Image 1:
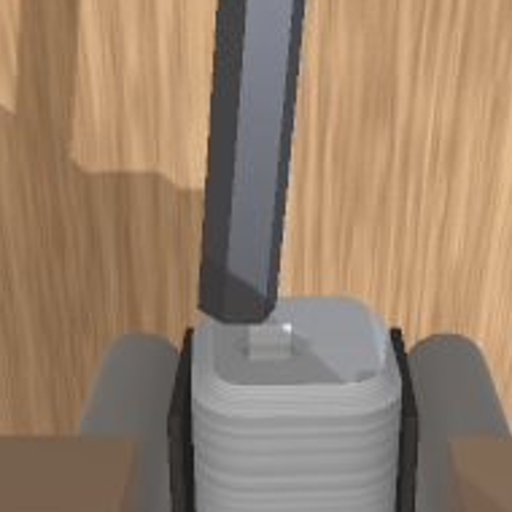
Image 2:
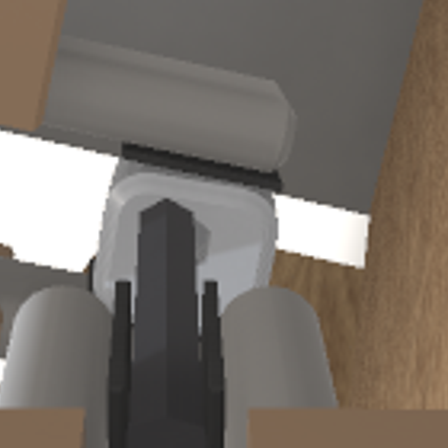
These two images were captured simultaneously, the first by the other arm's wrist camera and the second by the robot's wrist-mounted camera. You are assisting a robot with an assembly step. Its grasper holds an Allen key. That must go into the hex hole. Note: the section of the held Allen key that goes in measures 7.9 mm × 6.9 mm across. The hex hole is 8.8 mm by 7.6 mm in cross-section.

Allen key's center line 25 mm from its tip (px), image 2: x=166, y=309
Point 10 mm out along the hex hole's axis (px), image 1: x=270, y=253
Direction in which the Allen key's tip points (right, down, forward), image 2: [0.01, -0.42, 0.91]
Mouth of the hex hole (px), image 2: x=180, y=242
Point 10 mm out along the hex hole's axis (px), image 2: x=178, y=266

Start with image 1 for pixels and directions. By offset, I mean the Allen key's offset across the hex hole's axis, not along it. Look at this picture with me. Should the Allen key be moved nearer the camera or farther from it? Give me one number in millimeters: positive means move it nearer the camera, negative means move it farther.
-2.3 mm

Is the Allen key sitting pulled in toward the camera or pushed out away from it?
Pulled in toward the camera, 2.3 mm.

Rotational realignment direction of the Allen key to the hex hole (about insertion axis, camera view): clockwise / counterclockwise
clockwise

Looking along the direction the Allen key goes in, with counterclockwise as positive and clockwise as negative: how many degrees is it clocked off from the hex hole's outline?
9°
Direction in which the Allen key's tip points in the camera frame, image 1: [-0.09, 0.90, 0.43]

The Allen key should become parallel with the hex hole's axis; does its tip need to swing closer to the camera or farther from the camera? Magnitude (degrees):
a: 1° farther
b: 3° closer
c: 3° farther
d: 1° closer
c

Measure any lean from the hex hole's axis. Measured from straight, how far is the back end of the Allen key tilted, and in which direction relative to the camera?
3°, away from the camera
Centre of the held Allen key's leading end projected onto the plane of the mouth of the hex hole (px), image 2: x=167, y=215
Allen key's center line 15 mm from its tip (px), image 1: x=248, y=166
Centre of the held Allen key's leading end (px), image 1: x=236, y=311
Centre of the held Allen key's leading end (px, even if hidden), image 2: x=166, y=225
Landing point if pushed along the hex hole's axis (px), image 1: x=237, y=353

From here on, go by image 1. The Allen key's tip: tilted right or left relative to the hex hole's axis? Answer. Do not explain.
Left

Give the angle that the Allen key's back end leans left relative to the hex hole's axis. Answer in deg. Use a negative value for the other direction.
-5
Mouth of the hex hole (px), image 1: x=270, y=342
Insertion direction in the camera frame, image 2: [0.04, -0.33, 0.94]

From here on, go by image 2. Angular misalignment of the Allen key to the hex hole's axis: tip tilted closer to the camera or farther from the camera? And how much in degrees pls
5° closer

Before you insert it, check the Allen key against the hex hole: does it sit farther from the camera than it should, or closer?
Closer
